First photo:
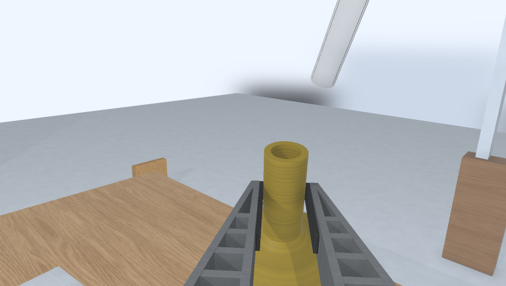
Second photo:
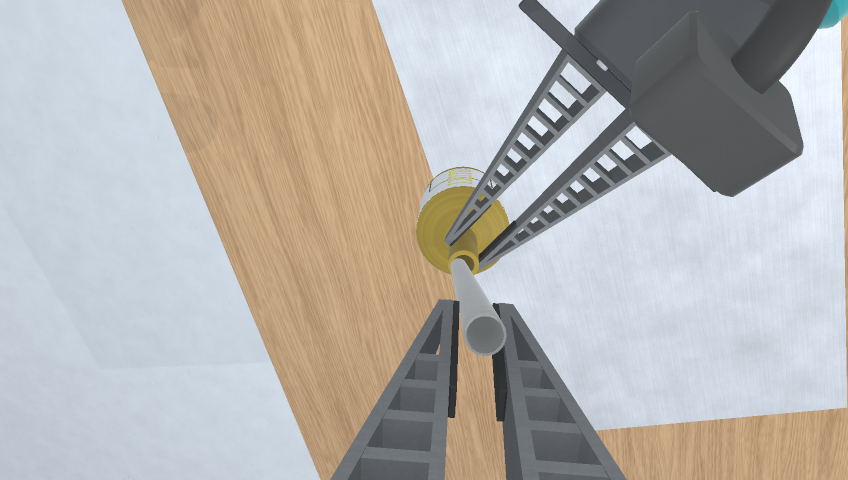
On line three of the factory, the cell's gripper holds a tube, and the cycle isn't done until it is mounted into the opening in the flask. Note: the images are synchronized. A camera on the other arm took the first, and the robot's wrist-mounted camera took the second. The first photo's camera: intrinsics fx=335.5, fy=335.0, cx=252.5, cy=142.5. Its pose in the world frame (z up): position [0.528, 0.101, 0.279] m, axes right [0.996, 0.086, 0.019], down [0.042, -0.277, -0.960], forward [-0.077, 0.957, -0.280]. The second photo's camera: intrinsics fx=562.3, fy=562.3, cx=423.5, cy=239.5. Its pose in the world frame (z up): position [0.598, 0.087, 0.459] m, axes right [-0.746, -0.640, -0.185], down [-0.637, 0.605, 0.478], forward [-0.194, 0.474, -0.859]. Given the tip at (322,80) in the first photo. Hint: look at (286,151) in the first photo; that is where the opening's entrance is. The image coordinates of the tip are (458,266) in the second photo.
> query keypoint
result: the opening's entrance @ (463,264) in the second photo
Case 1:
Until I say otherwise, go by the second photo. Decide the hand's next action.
Swing the tube's back end 19° away from the viewer, pivoting on its tip. Shift the tube 2 mm to the right and 10 mm away from the viewer. Then push it straight in.

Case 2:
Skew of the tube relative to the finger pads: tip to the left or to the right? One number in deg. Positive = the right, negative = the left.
-1
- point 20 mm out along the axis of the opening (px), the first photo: (289,88)
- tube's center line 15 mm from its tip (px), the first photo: (343,25)
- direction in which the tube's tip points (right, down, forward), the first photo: [-0.18, 0.71, 0.68]
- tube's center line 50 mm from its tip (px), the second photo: (463,278)
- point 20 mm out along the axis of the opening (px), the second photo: (463,284)
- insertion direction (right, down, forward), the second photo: [0.06, -0.35, 0.93]
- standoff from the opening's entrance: 24 mm
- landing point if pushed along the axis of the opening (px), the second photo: (458,244)
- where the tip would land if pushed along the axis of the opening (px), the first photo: (314,161)
